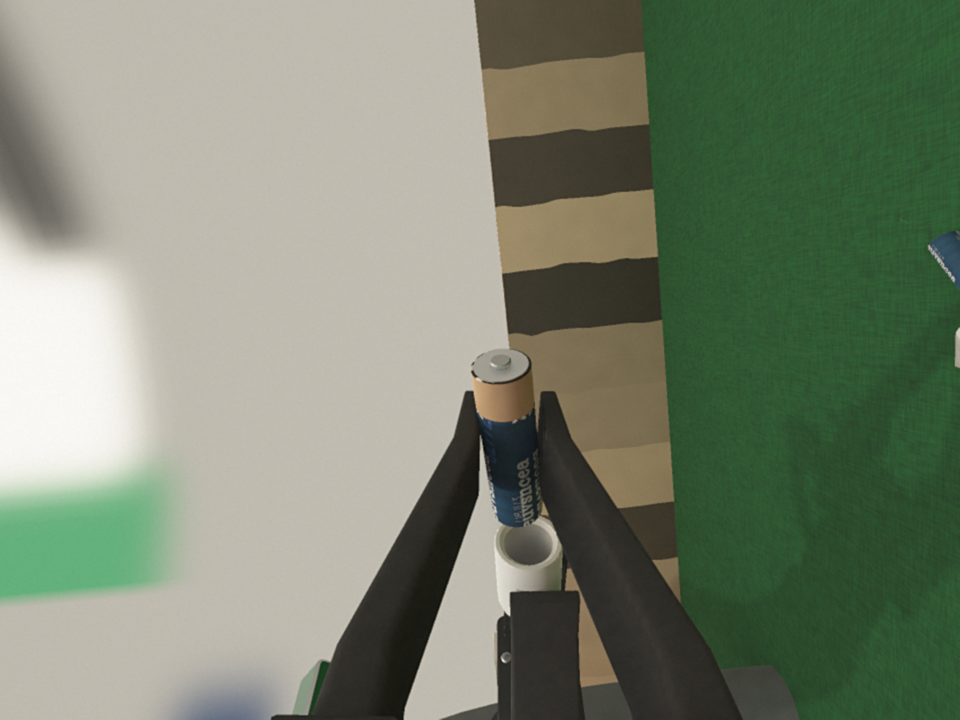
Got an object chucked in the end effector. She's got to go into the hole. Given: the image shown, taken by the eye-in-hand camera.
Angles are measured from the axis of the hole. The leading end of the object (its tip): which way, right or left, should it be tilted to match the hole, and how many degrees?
Left, 3°
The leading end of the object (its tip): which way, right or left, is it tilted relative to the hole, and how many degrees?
Right, 3°
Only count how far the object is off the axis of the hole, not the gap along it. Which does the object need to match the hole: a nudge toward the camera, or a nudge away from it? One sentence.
It needs a nudge away from the camera.
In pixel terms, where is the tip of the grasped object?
[517, 507]
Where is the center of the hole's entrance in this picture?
[528, 540]
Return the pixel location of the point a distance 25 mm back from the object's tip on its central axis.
[509, 443]
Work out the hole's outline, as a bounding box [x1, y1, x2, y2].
[503, 520, 553, 562]
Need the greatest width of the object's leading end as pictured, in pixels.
50
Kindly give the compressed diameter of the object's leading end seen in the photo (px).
40
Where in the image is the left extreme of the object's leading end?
[492, 508]
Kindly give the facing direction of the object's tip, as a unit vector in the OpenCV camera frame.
[0.12, 0.82, 0.56]
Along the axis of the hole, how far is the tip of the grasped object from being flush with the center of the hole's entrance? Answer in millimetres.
23.5 mm
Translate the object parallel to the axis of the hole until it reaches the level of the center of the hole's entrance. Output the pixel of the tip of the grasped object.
[518, 557]
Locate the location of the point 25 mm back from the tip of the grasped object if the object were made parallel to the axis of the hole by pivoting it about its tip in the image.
[515, 443]
